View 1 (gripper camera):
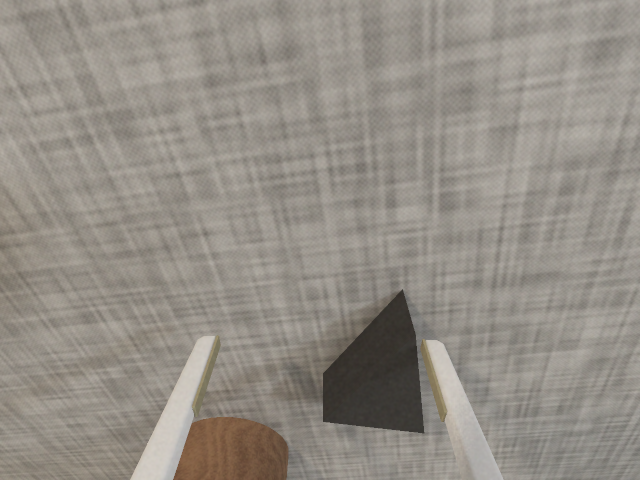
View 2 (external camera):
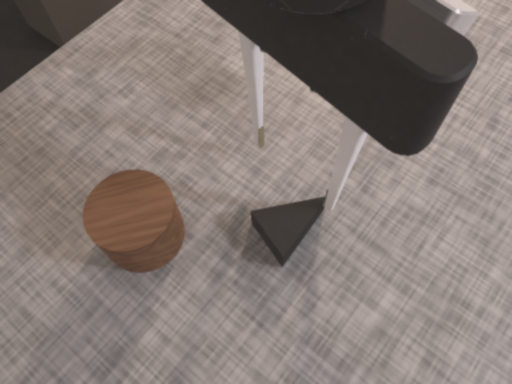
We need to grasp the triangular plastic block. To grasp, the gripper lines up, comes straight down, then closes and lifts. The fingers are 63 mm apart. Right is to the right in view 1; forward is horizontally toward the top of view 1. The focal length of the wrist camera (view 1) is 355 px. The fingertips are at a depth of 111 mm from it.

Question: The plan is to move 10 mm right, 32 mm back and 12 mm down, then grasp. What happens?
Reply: It's held firmly, and lifts cleanly.

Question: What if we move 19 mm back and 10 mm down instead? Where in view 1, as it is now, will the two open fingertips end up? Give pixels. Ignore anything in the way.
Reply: [234, 355] and [407, 358]
